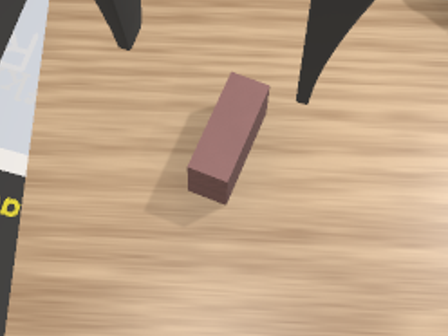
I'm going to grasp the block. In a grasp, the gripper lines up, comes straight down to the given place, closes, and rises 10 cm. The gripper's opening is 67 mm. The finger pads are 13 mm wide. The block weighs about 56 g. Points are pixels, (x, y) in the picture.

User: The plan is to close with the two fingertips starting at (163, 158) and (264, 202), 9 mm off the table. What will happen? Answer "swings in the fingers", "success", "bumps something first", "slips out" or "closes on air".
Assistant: success
